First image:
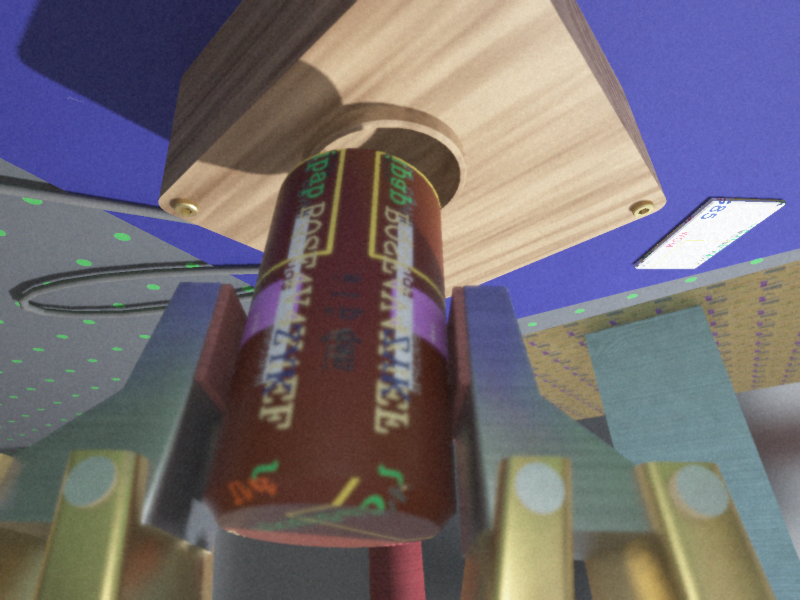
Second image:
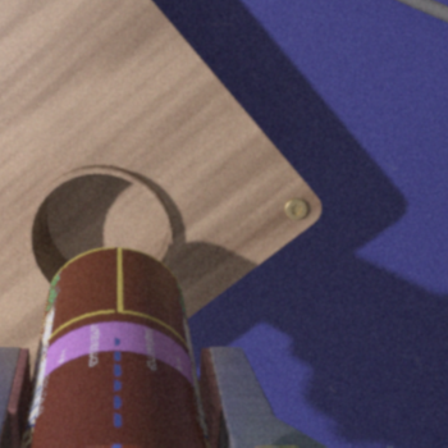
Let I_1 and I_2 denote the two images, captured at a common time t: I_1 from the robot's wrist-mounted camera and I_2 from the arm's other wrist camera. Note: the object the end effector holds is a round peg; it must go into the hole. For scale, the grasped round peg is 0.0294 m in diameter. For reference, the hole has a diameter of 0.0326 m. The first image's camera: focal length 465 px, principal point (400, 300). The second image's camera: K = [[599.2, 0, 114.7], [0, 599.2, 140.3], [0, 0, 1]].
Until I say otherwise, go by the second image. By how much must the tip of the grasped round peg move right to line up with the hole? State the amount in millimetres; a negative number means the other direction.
-7.1

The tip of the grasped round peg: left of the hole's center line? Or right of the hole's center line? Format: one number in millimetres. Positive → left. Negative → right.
-7.1

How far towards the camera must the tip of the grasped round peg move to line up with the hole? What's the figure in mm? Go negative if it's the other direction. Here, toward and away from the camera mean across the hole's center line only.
7.7

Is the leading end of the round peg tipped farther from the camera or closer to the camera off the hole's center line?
closer

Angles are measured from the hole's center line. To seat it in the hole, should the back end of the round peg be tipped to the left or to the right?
left

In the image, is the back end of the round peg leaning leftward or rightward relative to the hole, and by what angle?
Rightward, 7°
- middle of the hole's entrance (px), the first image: (384, 185)
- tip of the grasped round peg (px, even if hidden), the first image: (360, 209)
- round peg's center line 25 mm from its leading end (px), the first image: (349, 322)
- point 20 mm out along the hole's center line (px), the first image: (390, 266)
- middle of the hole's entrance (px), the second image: (99, 240)
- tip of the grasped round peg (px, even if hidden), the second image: (115, 301)
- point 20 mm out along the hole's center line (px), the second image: (87, 272)
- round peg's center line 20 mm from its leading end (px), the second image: (115, 365)
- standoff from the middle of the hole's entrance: 12.8 mm
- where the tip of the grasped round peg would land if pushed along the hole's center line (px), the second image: (119, 279)
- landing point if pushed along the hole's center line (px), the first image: (358, 155)

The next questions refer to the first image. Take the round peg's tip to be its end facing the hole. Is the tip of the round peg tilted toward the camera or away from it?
away

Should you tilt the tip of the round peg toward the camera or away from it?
toward
